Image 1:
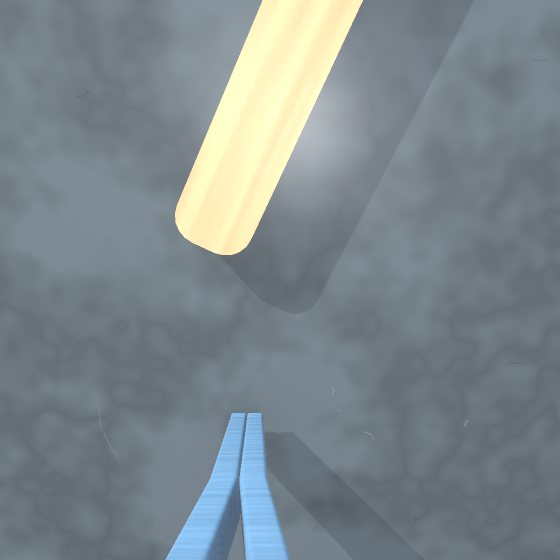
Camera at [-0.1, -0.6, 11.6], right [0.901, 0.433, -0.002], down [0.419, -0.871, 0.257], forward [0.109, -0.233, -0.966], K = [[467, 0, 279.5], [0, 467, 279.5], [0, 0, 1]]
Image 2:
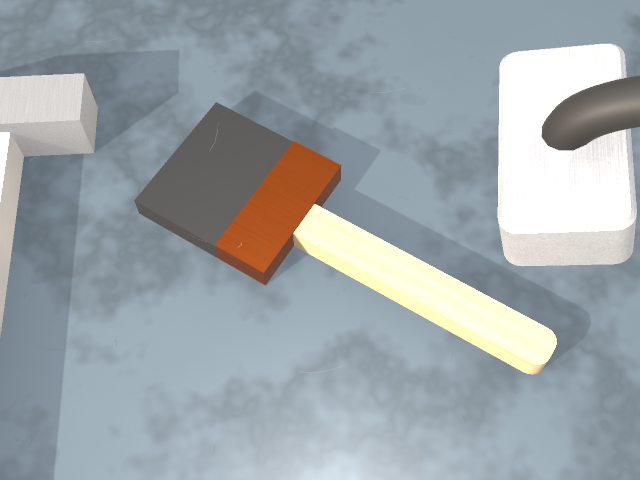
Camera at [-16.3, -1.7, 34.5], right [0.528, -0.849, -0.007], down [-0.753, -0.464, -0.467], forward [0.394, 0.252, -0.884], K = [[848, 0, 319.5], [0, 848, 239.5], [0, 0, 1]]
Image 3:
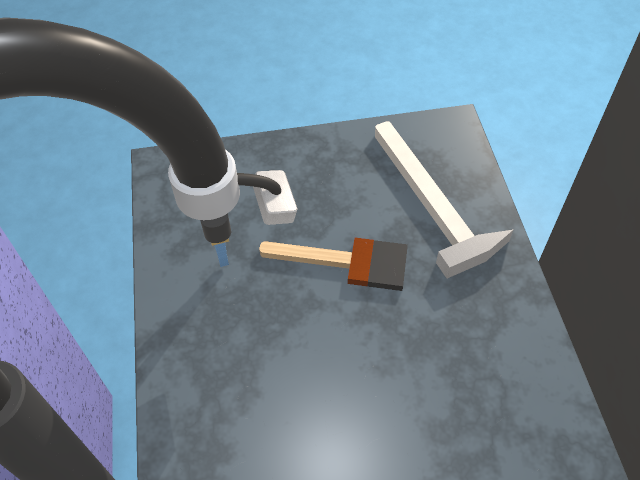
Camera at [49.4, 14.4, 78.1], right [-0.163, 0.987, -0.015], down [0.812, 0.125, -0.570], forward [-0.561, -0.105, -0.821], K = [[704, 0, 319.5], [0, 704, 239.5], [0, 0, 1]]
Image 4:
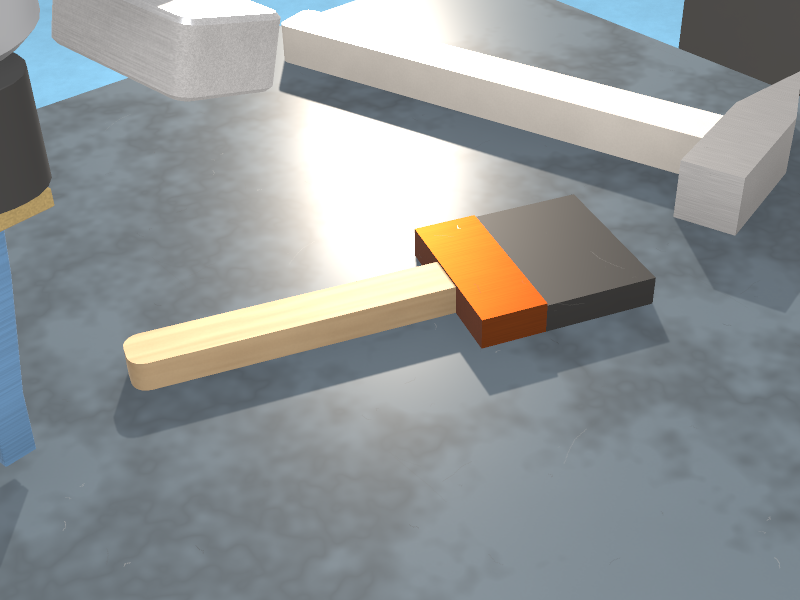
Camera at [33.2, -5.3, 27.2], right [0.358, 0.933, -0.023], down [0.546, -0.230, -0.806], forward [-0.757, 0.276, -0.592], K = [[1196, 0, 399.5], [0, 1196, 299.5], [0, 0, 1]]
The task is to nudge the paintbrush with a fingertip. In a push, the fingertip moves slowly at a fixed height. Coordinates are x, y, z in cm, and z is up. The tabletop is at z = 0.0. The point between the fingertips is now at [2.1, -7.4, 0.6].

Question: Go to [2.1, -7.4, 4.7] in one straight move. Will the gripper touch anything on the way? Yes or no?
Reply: No
